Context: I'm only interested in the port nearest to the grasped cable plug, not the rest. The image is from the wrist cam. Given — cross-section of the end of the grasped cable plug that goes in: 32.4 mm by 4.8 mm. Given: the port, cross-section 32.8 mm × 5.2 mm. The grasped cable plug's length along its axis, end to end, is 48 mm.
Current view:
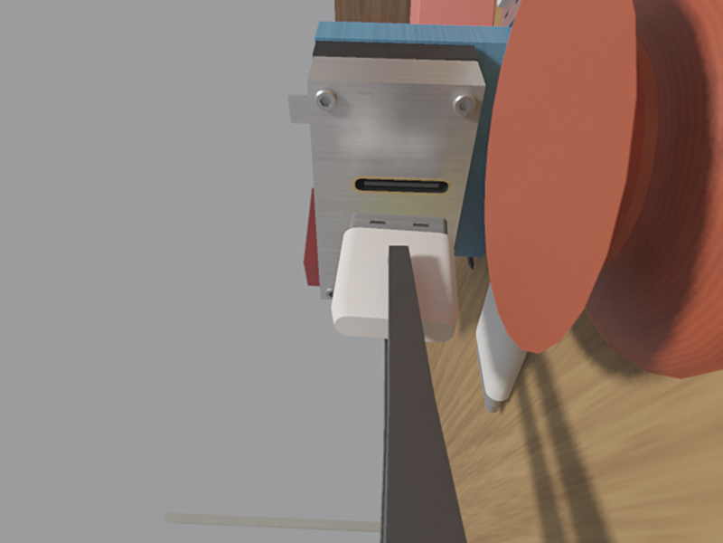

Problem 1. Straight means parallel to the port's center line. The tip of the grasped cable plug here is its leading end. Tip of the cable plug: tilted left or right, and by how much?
Right by 3°
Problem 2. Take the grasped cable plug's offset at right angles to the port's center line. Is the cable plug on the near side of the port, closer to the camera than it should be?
No
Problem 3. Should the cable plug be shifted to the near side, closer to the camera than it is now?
Yes
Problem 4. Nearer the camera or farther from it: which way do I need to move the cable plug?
Nearer the camera.
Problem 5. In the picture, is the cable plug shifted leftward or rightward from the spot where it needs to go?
It's shifted leftward.
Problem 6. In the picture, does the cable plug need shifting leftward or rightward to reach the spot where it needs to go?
It needs shifting rightward.
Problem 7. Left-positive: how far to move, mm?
-1 mm
